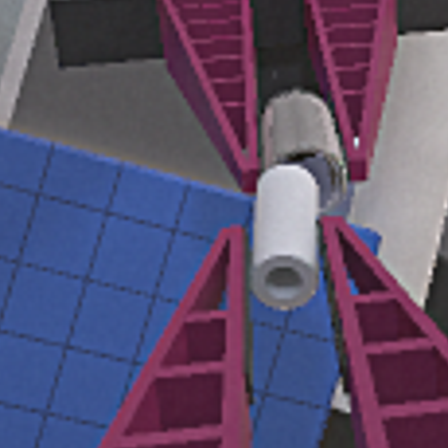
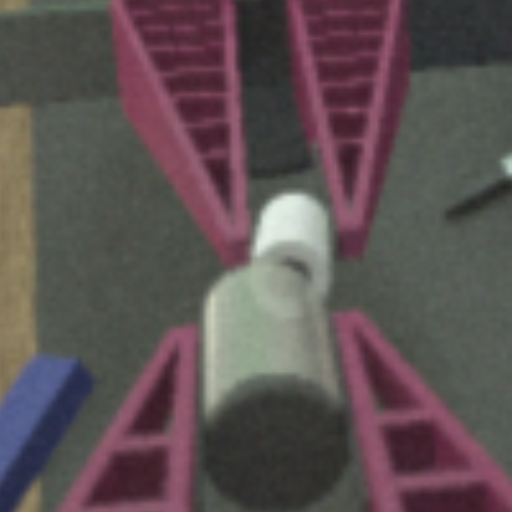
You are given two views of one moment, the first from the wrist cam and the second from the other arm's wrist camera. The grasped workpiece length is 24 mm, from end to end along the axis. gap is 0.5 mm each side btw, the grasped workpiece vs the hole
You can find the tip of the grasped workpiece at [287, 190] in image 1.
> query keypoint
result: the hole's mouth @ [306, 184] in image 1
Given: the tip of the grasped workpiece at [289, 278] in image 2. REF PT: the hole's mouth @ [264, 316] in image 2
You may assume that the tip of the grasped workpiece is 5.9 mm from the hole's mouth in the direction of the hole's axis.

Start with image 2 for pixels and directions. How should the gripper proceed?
Tilt the grasped workpiece's back end 4 degrees to the left and 8 degrees toward the viewer, pivoting on its leading end. Move the grasped workpiece 3 mm to the left and 2 mm away from the viewer. Then push it straight in.
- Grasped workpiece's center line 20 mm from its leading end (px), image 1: [284, 265]
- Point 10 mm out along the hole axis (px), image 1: [310, 210]
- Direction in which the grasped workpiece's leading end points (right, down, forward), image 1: [0.00, -0.40, 0.92]
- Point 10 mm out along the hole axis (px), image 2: [261, 281]
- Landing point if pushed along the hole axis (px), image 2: [292, 299]
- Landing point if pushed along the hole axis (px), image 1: [285, 175]

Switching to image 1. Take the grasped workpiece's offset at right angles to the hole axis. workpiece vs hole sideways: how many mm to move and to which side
3 mm, right

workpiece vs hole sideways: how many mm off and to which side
3 mm, left
